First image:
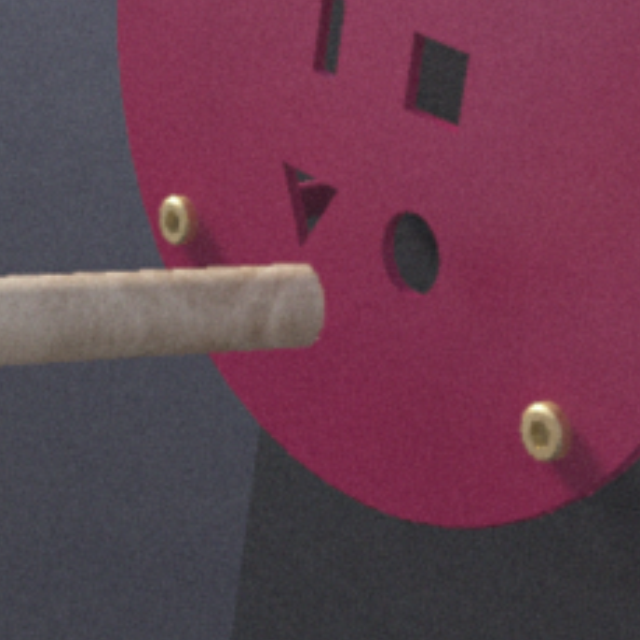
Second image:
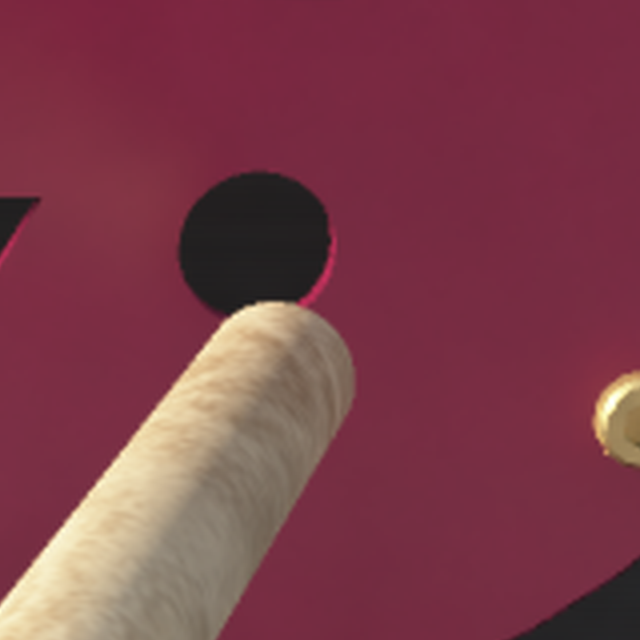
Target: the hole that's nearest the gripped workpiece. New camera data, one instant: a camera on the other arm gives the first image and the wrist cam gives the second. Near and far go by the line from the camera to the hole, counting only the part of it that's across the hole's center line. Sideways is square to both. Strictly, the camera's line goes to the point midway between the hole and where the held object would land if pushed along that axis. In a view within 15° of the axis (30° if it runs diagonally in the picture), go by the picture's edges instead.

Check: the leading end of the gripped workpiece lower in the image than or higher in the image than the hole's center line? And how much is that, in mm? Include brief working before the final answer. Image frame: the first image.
Tip at [311, 305], hole at [410, 254]
Gap along the axis ≈ 13.9 mm
Pushed straight in, it lands at [404, 285]
Its miss has a component of 29.5 px toward the bottom of the picture
Scale that way ≈ 8.78 px/mm
Offset = 29.5 / 8.78 = 3.4 mm
Answer: lower, 3.4 mm
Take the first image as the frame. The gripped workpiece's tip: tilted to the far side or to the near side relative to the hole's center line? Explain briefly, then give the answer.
If it were straight, the gripped workpiece would be seen about 52° from end-on
It's seen about 69° from end-on
Its tail end leans 69 - 52 = 17° to the far side, so its tip points to the near side
Answer: near side
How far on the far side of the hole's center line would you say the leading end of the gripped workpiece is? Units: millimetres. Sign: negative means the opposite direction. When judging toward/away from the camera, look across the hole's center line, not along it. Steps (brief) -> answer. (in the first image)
The first image: tip at [311, 305], hole at [410, 254]
The second image: tip at [281, 374], hole at [257, 249]
Let g be the gap along the axis, d the offset away from the first image's camera, and s the offset downward in the first image
s ≈ 3.4 mm
In the first image it looks 11.8 mm out along the axis: 0.75 g + 0.66 d - 0.01 s = 11.8
In the second image it looks -1.9 mm across the axis (right is positive): -1.0 d + 0.01 s = -1.9
Solving: g = 14.1 mm, d = 1.9 mm
Answer: 1.9
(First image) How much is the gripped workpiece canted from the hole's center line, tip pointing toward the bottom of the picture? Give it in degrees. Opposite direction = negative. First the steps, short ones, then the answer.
Tip at [311, 305]
30 mm back along its center line: [39, 319]
If it were straight, that would be at [78, 354]
The difference has a component of 41.8 px toward the top of the picture
At about 9.92 px/mm, that's 41.8 / 9.92 = 4.2 mm
Its tail end leans asin(4.2 / 30) = 8° that way, so its tip points toward the bottom of the picture
Answer: 8
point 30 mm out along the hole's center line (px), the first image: [197, 296]
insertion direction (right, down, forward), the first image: [0.69, -0.05, 0.72]
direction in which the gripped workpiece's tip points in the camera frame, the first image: [0.88, 0.02, 0.47]
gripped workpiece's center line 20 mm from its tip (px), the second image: [205, 485]
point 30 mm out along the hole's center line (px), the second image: [326, 391]
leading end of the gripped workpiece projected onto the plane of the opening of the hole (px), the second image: [252, 309]
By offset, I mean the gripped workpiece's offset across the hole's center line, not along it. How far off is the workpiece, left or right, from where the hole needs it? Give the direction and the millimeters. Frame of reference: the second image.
1.9 mm left
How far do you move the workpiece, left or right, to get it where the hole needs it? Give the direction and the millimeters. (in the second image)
1.9 mm right
